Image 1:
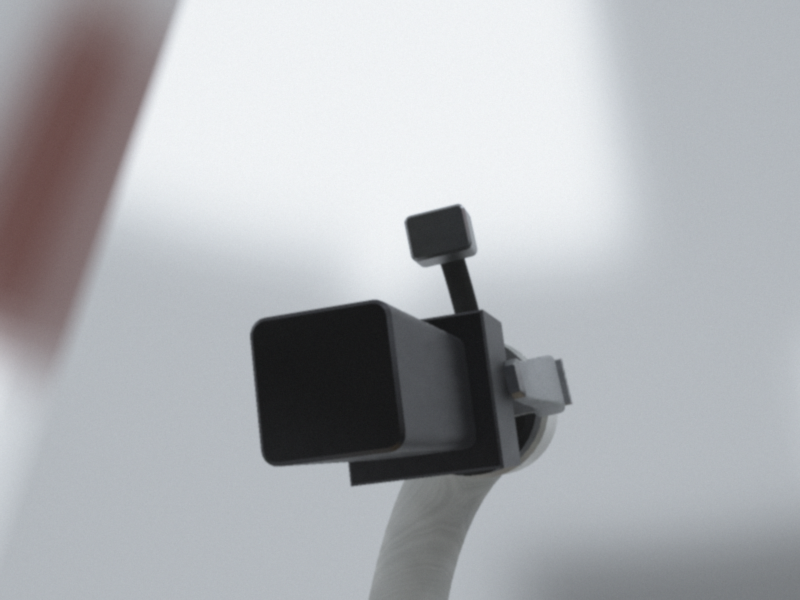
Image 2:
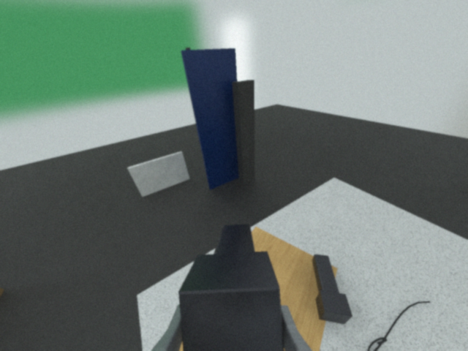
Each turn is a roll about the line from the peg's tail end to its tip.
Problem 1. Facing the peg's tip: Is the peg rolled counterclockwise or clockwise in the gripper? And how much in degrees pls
5° clockwise
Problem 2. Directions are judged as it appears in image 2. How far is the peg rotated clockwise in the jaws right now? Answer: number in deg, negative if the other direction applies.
-5
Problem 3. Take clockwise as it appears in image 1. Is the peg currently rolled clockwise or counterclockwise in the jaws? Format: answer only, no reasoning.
clockwise
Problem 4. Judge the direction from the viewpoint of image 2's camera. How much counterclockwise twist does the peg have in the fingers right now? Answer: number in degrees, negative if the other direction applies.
5
